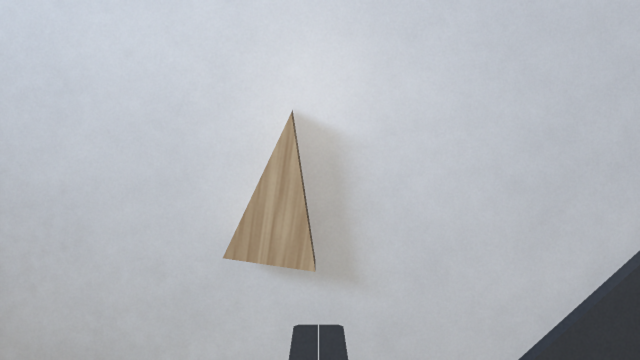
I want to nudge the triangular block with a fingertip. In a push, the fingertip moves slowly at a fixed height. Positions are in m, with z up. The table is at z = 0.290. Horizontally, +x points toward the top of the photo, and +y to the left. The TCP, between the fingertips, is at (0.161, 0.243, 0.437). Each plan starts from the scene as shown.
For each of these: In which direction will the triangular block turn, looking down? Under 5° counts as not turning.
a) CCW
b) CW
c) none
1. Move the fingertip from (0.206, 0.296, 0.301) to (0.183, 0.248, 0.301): b
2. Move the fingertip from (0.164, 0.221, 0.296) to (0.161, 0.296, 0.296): a
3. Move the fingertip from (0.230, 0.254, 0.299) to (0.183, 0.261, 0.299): c
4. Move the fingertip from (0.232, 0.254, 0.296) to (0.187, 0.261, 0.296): c
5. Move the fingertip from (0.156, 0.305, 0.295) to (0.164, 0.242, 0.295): b
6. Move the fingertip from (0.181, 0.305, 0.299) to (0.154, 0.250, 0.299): b
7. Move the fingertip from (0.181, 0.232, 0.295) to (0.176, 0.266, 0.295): a
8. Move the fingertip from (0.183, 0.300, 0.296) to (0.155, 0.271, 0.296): c
